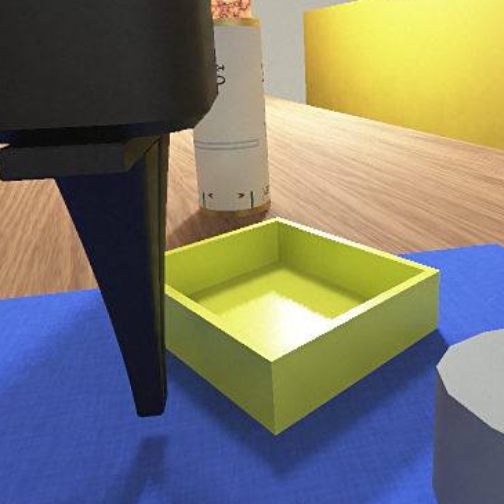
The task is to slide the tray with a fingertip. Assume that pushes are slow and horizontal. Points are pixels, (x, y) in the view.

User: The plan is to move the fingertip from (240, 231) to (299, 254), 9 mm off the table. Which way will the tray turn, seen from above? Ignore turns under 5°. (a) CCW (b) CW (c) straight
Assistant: b
